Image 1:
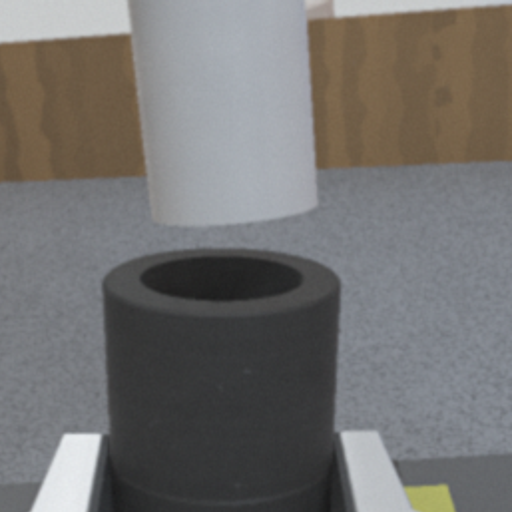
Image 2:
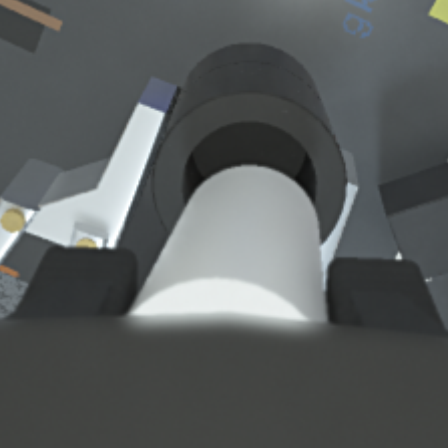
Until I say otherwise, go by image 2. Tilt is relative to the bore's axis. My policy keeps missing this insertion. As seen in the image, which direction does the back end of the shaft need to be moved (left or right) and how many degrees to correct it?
Right, 3 degrees

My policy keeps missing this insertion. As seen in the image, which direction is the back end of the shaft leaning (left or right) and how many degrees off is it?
Left, 3 degrees

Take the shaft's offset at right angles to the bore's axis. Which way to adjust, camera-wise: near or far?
Near.

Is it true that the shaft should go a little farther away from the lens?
No

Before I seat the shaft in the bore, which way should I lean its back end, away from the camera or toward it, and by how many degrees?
Away from the camera, by 6 degrees.
